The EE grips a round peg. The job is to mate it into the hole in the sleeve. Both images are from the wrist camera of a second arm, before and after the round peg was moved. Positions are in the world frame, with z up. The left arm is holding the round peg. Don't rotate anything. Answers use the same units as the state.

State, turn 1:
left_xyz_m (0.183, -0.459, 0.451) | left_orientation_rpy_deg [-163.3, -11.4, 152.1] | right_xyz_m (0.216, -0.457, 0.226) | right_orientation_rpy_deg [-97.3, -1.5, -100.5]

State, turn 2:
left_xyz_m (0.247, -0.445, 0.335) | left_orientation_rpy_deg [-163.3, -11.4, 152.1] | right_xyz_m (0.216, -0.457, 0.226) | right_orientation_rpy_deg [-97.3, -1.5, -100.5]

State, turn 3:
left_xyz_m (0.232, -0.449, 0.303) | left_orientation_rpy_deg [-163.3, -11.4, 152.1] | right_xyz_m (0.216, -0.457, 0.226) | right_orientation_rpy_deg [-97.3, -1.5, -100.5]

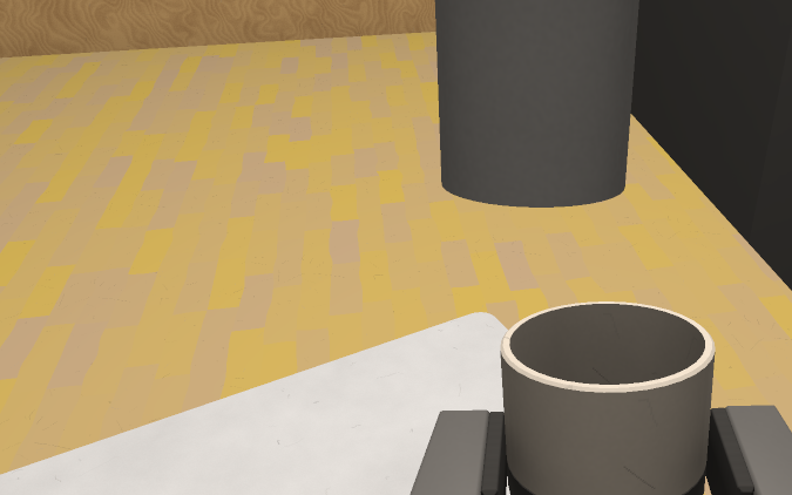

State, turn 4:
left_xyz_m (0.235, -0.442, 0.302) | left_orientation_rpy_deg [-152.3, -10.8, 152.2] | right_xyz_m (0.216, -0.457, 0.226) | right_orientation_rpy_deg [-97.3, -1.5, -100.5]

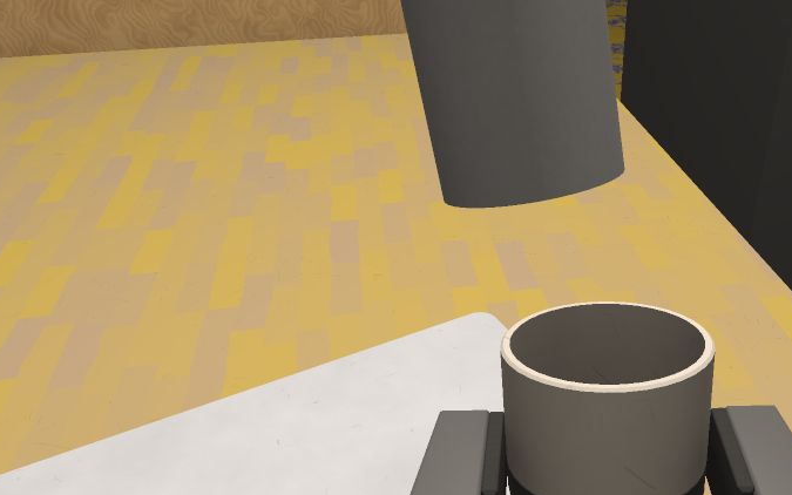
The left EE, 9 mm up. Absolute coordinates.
(0.235, -0.442, 0.311)

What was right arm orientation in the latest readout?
[-97.3, -1.5, -100.5]

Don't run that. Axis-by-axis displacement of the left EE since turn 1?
(0.052, 0.017, -0.149)

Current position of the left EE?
(0.235, -0.442, 0.302)
